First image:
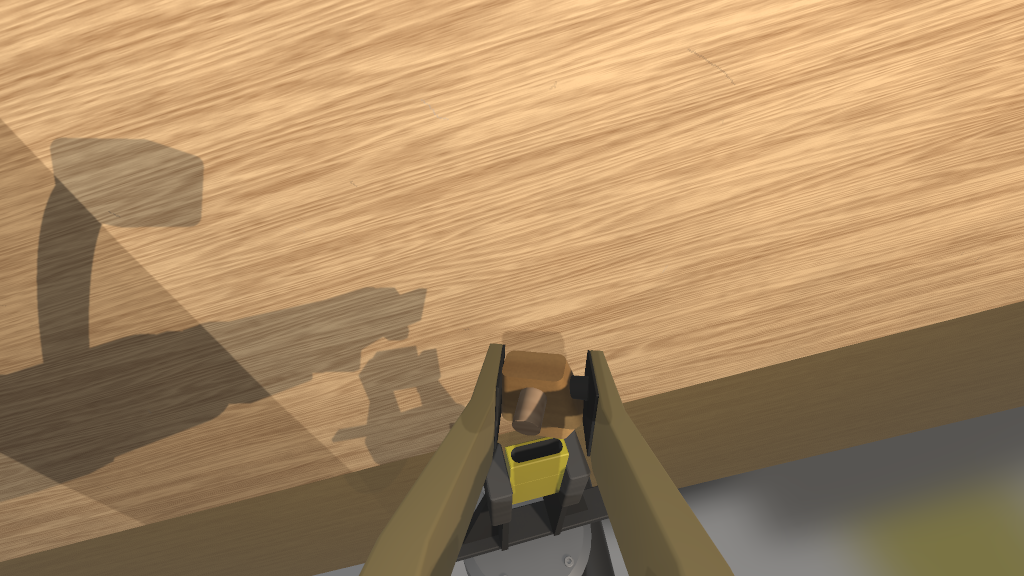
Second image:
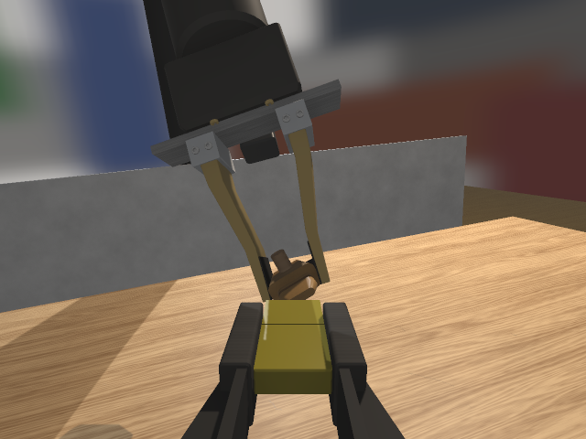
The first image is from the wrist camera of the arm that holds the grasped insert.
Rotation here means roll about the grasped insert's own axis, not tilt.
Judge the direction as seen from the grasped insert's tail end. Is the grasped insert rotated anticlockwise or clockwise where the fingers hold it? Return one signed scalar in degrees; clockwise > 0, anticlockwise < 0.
10

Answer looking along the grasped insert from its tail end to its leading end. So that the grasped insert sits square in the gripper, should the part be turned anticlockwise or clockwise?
Anticlockwise

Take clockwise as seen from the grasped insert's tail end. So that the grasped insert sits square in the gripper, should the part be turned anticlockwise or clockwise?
Anticlockwise
